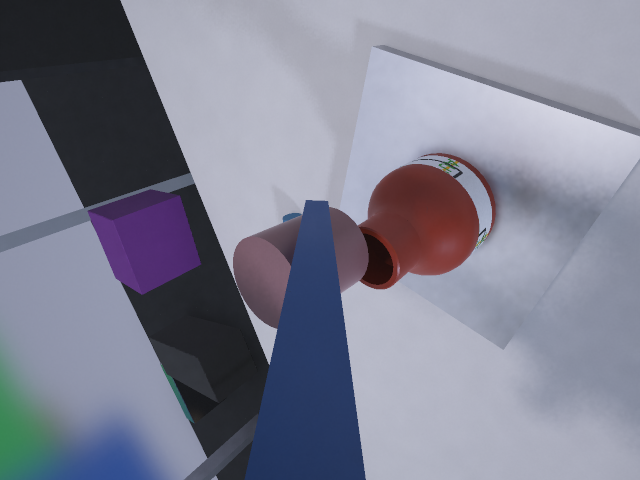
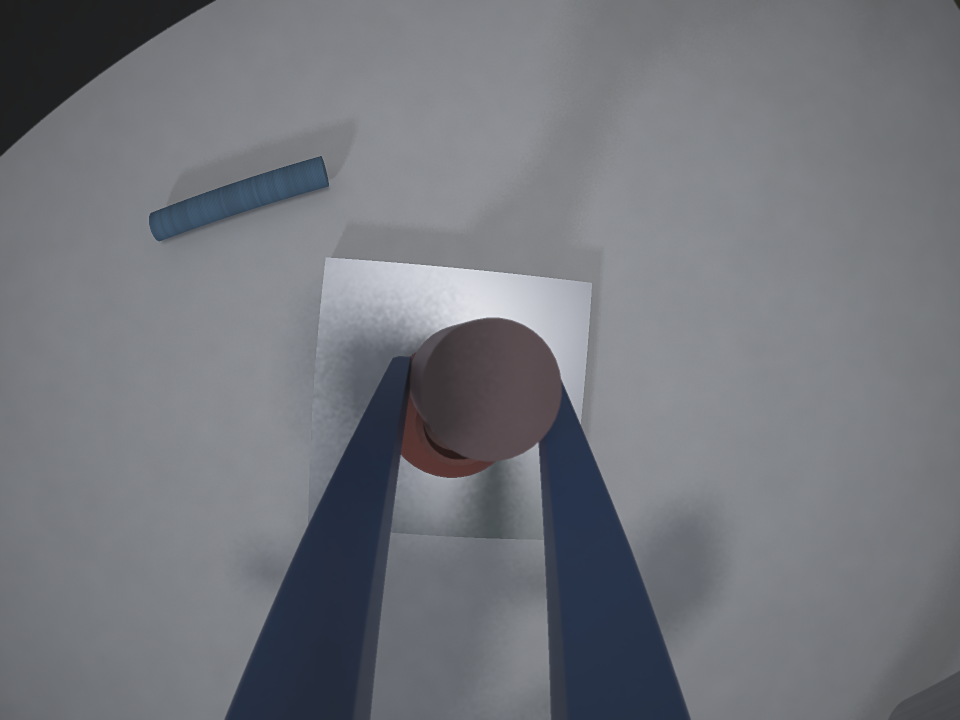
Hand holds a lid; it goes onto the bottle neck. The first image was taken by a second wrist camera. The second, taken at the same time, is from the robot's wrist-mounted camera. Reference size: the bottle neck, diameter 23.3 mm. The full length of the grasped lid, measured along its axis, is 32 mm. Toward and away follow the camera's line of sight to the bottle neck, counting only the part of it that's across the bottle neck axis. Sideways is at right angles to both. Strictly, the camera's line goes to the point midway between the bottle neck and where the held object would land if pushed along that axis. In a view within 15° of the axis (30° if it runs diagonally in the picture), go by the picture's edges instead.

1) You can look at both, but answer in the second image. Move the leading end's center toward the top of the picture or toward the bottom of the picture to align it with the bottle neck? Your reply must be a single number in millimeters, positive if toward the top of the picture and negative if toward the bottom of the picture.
-11.7
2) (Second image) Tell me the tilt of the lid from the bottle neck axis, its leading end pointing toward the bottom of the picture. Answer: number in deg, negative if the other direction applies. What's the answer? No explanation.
0
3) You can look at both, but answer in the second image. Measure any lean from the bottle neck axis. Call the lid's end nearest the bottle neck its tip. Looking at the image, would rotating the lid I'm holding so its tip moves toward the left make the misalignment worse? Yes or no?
Yes
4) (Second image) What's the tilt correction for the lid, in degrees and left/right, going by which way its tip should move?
6° right
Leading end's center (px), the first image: (333, 247)
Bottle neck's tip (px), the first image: (368, 259)
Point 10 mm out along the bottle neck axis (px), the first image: (350, 273)
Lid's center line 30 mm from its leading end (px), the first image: (269, 281)
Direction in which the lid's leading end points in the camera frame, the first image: [0.64, -0.32, 0.70]
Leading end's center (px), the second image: (464, 380)
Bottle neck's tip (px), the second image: (459, 424)
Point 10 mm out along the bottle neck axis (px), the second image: (462, 429)
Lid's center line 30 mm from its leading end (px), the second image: (491, 389)
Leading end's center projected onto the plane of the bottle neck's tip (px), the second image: (463, 379)
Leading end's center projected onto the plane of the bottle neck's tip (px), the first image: (341, 241)
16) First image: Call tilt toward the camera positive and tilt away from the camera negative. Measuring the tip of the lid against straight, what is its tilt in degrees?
-5°
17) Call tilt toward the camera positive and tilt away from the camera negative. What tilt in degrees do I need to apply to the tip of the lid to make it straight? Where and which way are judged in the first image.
+5°
